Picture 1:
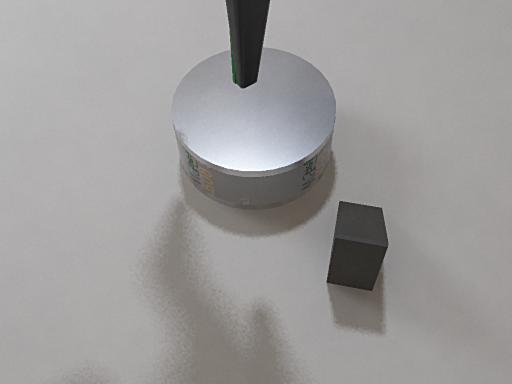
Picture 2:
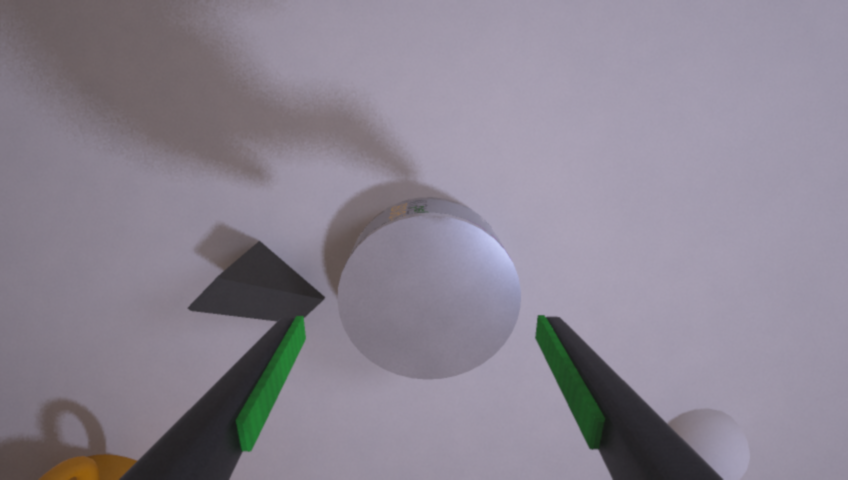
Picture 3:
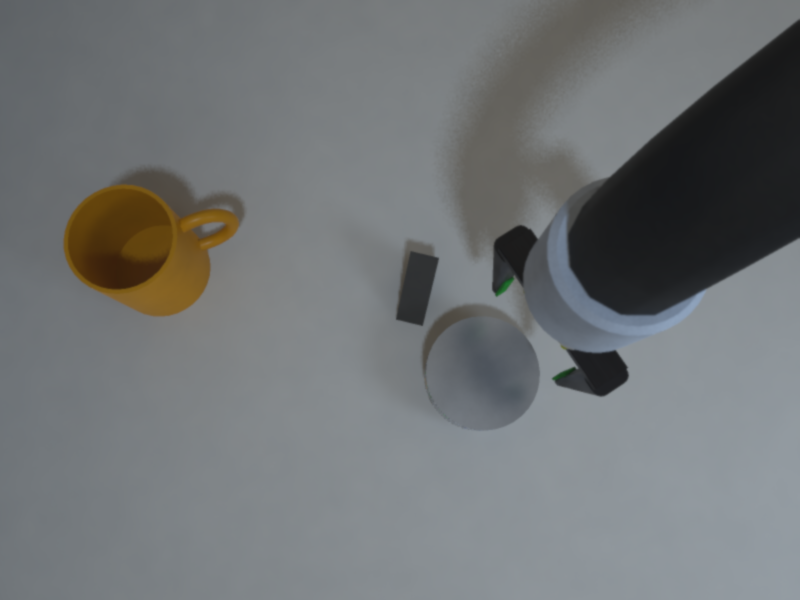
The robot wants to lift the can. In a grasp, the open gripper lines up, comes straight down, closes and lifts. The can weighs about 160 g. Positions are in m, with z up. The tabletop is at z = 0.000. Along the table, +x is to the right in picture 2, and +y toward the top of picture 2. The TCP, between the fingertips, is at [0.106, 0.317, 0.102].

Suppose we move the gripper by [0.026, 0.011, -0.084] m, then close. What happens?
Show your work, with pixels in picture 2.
Open fingertips: [408, 209] and [544, 209]
Their height above the table: 0.018 m
Way in: a finger hits the can at [403, 227].
Answer: A finger hits the can on the way in.

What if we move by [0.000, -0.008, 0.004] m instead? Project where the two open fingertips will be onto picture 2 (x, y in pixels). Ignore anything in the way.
[304, 358] and [537, 357]
